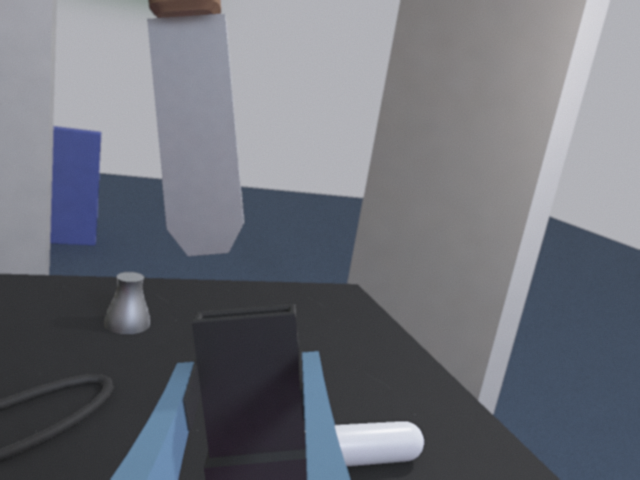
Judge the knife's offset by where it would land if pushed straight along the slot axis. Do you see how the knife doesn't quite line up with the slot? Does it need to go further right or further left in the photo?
It needs to go further right.
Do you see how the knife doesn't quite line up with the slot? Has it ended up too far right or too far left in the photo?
It's ended up too far left.
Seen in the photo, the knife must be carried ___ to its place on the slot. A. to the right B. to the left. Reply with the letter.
A
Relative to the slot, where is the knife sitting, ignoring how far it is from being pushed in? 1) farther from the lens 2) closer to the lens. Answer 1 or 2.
1
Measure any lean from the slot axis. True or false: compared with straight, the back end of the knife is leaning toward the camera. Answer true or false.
false
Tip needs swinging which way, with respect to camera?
Away from the camera.
